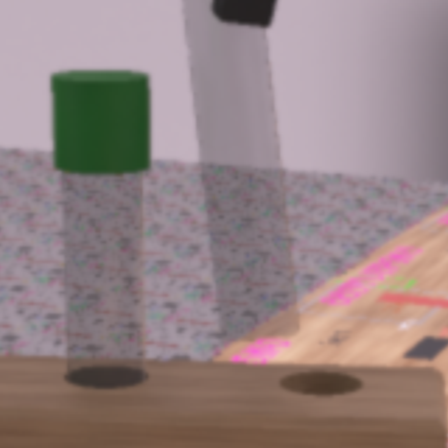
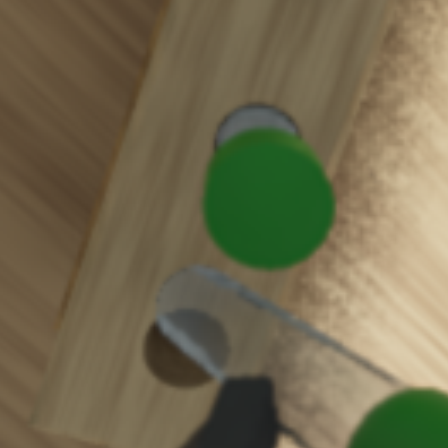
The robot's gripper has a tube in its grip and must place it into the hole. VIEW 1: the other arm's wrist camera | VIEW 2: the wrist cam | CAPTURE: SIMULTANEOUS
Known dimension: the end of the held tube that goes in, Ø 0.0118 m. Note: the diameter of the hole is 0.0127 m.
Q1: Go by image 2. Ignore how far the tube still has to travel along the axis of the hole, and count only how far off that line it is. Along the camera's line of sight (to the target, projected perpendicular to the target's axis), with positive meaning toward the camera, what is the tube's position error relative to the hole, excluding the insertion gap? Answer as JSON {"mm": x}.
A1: {"mm": 9}
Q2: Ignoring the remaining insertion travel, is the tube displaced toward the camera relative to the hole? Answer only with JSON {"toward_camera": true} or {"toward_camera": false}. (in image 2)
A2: {"toward_camera": true}
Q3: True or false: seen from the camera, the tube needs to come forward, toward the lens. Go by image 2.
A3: False
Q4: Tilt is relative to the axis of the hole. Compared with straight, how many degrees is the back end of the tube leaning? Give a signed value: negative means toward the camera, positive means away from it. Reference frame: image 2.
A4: -5°
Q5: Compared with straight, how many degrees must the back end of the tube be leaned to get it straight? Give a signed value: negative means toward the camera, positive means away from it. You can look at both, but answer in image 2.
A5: +5°
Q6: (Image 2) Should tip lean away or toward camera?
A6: toward
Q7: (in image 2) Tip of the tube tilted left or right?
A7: Left
